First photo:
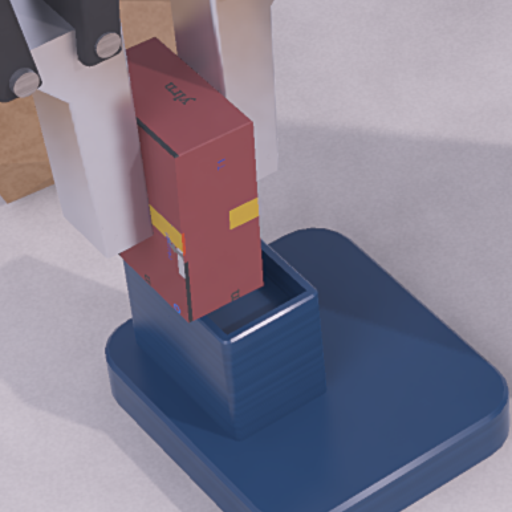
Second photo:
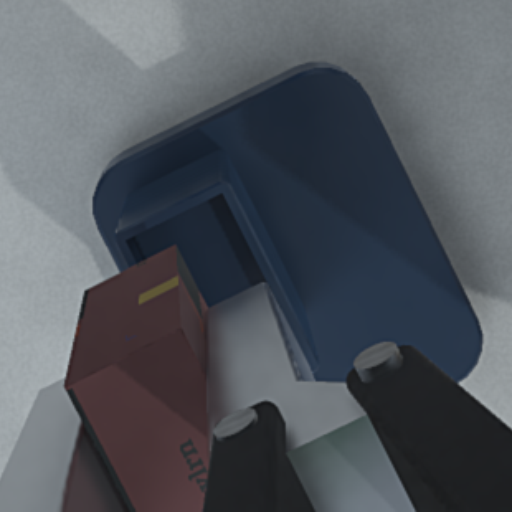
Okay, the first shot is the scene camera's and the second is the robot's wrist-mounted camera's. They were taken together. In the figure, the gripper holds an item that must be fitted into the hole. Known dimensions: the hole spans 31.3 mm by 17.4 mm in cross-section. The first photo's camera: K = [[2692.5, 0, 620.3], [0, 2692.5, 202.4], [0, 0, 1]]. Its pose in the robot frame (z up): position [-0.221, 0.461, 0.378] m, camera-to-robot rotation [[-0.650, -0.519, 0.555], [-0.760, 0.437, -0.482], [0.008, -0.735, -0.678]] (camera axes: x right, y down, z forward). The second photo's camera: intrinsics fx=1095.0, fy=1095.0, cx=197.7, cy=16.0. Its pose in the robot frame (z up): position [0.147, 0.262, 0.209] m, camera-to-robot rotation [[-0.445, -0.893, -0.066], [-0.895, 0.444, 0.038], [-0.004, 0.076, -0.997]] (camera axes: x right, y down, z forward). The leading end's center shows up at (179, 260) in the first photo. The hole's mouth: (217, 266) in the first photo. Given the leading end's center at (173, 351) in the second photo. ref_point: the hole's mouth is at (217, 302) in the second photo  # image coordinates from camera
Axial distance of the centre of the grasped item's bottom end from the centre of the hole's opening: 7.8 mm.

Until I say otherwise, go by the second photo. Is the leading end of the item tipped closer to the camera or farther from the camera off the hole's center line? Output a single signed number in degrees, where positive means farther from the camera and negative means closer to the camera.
1
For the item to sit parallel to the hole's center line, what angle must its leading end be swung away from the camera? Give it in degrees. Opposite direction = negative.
-1
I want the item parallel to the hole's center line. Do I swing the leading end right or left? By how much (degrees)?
right, 2°
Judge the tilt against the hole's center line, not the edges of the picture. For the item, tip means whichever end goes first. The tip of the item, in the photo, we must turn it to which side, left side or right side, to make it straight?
right
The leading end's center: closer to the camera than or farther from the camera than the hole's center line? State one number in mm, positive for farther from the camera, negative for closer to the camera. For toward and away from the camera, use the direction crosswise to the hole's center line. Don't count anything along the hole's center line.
5.2
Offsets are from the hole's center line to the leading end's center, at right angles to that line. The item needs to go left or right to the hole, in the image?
Right
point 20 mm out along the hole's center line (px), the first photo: (207, 184)
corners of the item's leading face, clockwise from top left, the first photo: (96, 234), (169, 199), (263, 286), (188, 324)
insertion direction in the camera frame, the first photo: [-0.01, 0.73, 0.68]
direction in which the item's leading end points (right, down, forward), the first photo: [-0.04, 0.75, 0.65]
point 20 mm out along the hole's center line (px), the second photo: (218, 349)
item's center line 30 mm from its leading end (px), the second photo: (176, 436)
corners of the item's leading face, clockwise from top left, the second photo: (84, 290), (175, 244), (261, 412), (170, 457)
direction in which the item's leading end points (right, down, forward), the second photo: [-0.04, -0.05, 1.00]
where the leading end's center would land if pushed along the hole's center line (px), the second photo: (174, 333)
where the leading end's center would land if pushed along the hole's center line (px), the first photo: (183, 291)
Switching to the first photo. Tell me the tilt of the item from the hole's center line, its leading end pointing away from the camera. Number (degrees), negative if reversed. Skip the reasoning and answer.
-1
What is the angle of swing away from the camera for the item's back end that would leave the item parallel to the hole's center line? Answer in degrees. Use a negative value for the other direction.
-1
